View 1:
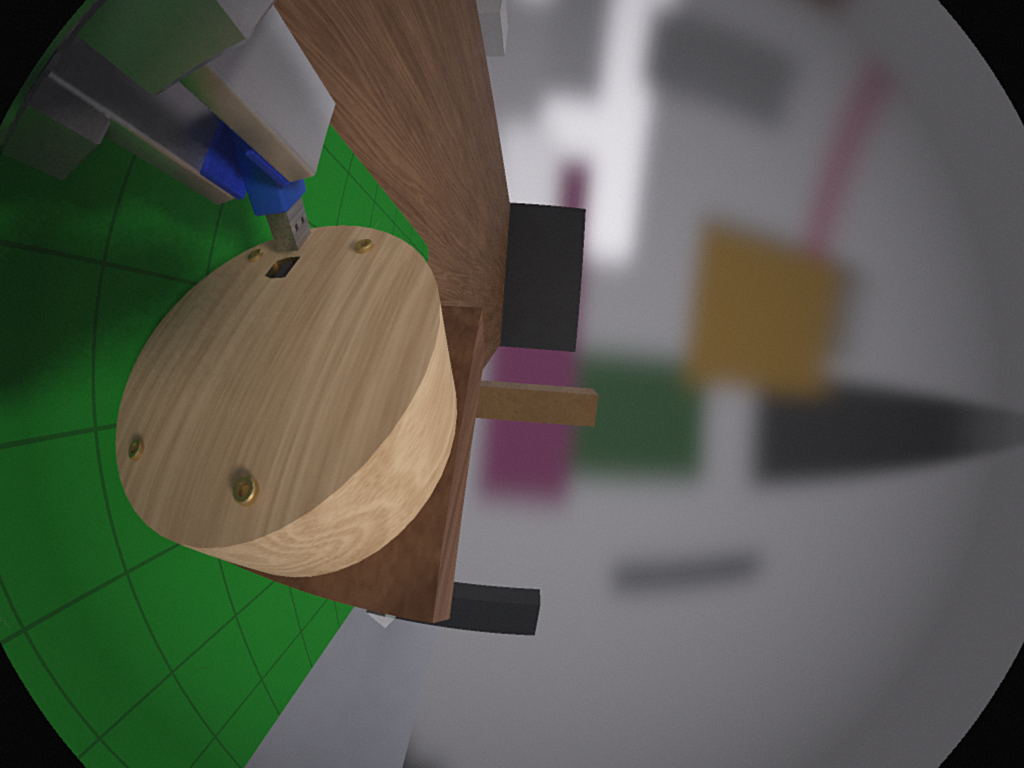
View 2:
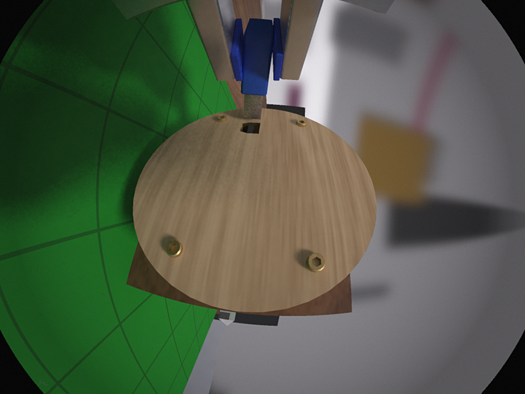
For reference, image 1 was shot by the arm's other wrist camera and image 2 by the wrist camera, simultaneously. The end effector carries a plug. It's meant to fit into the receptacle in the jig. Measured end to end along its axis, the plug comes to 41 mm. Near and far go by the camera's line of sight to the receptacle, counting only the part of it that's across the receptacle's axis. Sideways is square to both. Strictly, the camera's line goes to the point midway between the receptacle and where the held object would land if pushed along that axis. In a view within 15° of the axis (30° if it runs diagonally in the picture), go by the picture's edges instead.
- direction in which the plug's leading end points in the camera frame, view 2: [-0.10, 0.57, 0.82]
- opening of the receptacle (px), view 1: [281, 267]
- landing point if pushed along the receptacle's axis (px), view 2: [252, 118]
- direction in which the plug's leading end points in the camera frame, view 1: [-0.10, 0.57, 0.82]
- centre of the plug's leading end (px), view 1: [293, 243]
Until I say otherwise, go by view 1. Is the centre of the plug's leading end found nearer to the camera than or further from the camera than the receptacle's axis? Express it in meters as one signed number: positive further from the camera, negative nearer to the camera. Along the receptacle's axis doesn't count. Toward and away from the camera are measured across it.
+0.0058
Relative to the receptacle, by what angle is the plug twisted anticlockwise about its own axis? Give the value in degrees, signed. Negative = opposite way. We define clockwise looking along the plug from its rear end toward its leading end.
+4
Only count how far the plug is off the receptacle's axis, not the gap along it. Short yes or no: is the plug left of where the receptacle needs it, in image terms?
No
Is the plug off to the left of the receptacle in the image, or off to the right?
It's off to the right.
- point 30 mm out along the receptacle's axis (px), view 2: [249, 55]
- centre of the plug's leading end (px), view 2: [252, 114]
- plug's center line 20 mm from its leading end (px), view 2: [255, 71]
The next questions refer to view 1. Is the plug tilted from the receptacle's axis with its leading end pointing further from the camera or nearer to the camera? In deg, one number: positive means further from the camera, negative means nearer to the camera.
+3
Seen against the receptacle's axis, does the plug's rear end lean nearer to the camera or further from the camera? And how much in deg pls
3° nearer
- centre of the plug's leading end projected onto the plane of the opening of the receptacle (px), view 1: [295, 248]
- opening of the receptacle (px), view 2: [250, 127]
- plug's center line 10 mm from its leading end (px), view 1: [283, 210]
